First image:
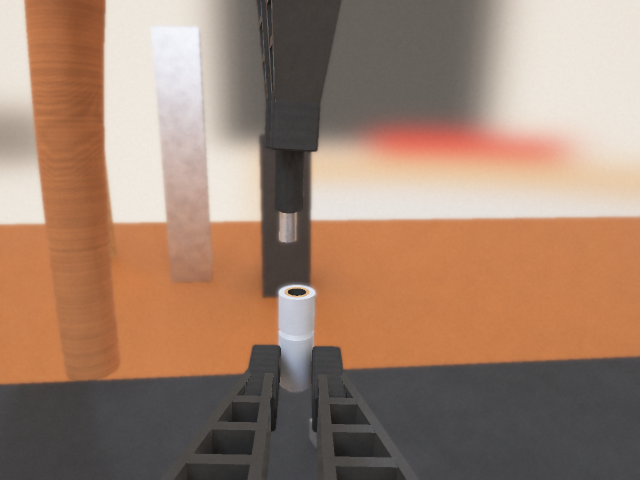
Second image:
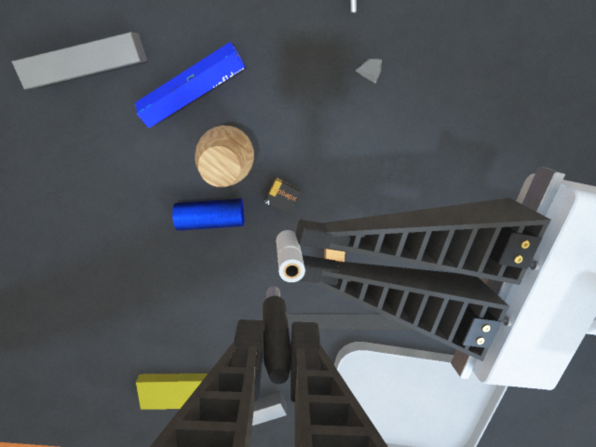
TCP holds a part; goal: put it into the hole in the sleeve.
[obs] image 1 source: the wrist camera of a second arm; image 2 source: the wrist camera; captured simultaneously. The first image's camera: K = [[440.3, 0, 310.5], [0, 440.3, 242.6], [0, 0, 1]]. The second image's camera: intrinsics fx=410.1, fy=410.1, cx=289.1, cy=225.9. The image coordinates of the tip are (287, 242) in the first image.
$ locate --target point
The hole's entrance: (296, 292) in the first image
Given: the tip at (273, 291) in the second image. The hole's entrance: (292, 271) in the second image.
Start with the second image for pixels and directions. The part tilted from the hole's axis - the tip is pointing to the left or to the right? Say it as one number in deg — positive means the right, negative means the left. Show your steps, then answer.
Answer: Tip at (273, 291)
30 mm back along its center line: (276, 336)
If it were straight, that would be at (275, 337)
The difference has a component of 0.5 px to the right
At about 2.92 px/mm, that's 0.5 / 2.92 = 0.2 mm
Its tail end leans asin(0.2 / 30) = 0° that way
Answer: 0
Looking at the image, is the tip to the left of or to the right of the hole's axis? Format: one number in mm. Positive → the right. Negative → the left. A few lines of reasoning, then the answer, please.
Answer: Tip at (273, 291), hole at (292, 271)
Gap along the axis ≈ 13.6 mm
Pushed straight in, it lands at (272, 274)
Its miss has a component of 20.1 px to the left
Scale that way ≈ 2.27 px/mm
Offset = 20.1 / 2.27 = 8.9 mm
Answer: -8.9
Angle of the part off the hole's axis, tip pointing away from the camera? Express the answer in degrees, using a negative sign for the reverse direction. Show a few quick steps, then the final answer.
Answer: If it were straight, the part would be seen about 32° from end-on
It's seen about 31° from end-on
Its tail end leans 32 - 31 = 1° nearer to the camera, so its tip points further from the camera
Answer: 1
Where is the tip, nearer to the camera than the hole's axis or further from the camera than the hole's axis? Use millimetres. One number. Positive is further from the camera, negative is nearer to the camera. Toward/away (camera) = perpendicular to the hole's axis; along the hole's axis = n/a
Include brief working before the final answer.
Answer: The second image: tip at (273, 291), hole at (292, 271)
The first image: tip at (287, 242), hole at (296, 292)
Let g be the gap along the axis, d the offset away from the second image's camera, and s the offset to the right in the second image
s ≈ -8.9 mm
In the second image it looks 6.9 mm out along the axis: 0.49 g + 0.87 d + 0.04 s = 6.9
In the first image it looks 15.8 mm out along the axis: 0.92 g - 0.12 d - 0.38 s = 15.8
Solving: g = 13.6 mm, d = 0.7 mm
Answer: 0.7
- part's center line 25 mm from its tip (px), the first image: (289, 163)
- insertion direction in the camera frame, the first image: [-0.02, 0.95, 0.30]
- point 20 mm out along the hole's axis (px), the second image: (295, 295)
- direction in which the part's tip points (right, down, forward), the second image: [-0.07, -0.37, 0.92]
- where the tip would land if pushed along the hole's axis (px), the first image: (287, 281)
